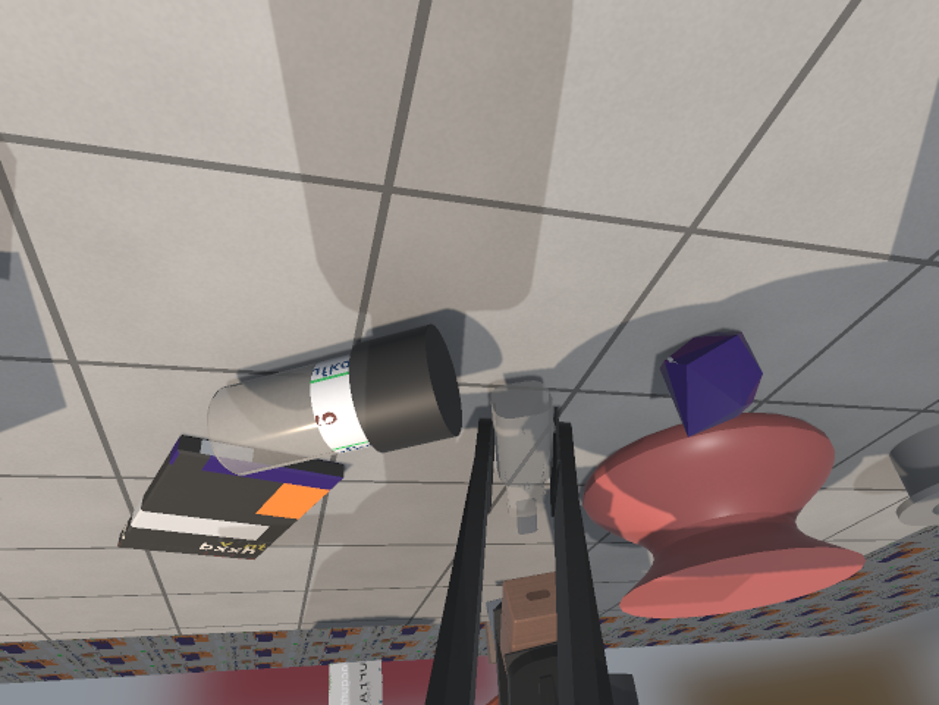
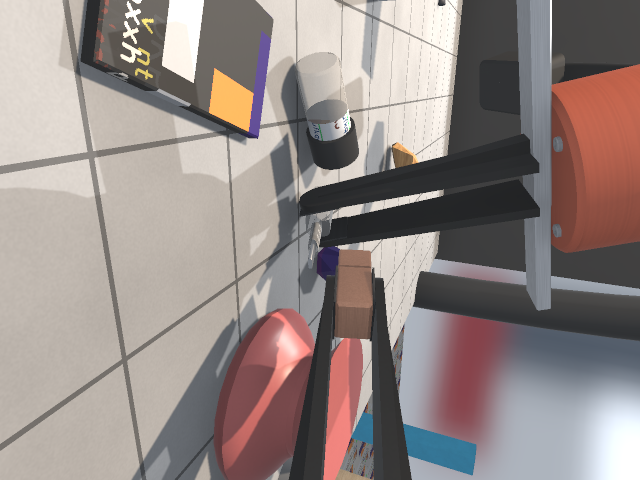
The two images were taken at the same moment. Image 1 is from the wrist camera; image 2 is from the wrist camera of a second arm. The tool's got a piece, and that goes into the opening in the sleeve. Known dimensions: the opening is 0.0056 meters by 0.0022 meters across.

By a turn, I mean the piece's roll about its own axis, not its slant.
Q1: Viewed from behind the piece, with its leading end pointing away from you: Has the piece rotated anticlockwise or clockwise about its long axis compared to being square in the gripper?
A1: Anticlockwise

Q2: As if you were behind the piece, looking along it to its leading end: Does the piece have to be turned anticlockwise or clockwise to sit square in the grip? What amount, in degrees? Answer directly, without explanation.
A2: 13° clockwise

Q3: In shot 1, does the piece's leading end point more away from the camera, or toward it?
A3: Away
